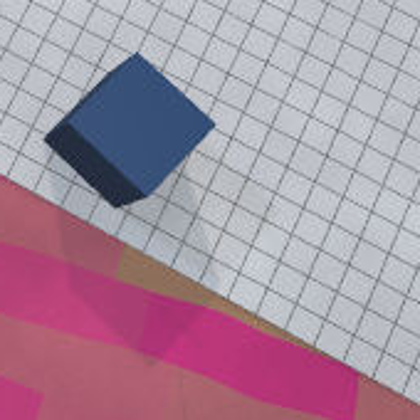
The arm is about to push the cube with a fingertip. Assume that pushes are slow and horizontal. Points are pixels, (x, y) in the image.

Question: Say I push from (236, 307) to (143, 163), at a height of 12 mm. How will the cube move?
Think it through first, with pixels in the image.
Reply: In the image, it goes mostly up.
The center of mass is at (125, 132).
The push's line passes through the center of mass.
Pushing up, through the center of mass, slides it with almost no turn.
Answer: It slides along with almost no turn.
